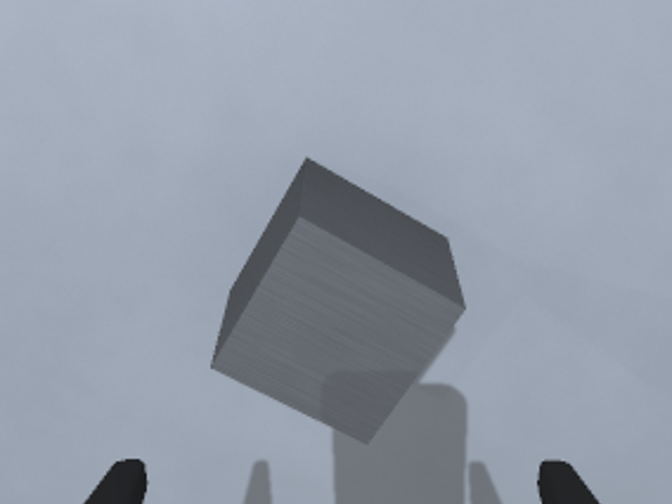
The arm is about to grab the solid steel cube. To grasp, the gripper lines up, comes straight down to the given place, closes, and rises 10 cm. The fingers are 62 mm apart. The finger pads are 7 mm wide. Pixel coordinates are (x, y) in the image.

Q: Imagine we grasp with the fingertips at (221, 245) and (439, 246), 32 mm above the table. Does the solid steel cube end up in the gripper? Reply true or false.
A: false
